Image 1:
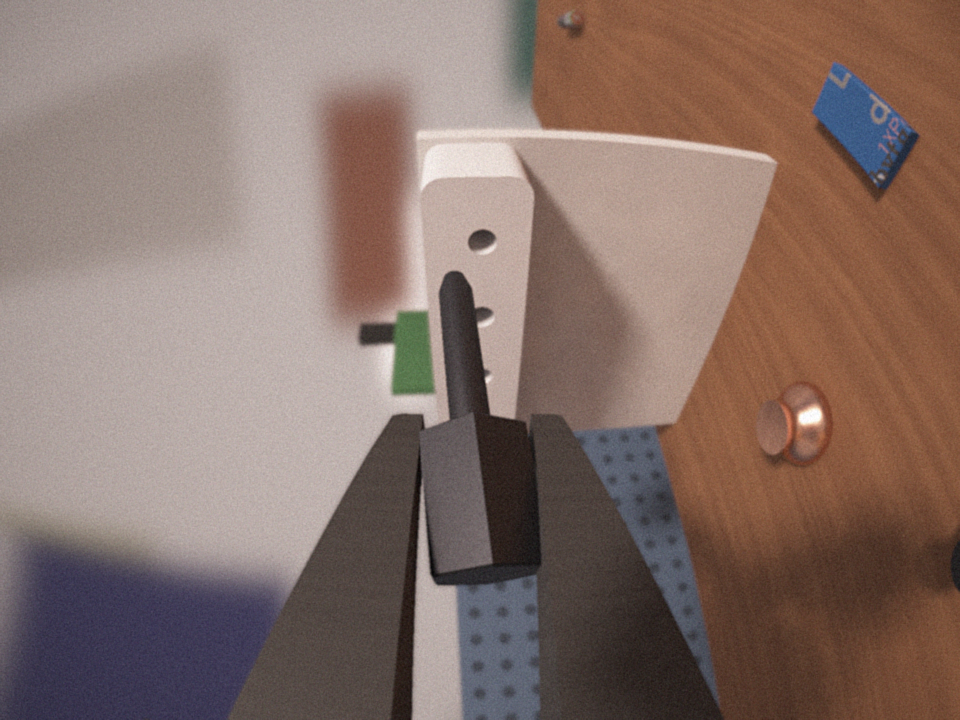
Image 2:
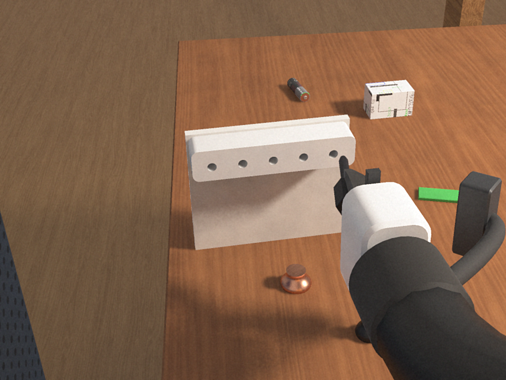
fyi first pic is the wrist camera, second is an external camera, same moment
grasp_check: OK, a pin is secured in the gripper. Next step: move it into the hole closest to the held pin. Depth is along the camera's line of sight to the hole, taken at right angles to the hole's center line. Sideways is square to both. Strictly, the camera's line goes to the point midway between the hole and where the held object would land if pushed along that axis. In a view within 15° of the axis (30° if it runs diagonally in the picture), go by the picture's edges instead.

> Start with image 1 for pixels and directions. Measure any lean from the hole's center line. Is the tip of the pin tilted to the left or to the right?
The tip is tilted to the left.

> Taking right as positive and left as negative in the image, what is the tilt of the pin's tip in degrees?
-3°

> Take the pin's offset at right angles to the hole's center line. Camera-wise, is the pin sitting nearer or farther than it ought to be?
nearer

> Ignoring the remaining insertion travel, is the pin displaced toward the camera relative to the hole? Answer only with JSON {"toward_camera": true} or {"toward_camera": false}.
{"toward_camera": true}

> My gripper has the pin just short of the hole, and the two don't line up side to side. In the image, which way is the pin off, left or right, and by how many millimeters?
Left, 7.9 mm

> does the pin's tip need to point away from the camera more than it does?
yes
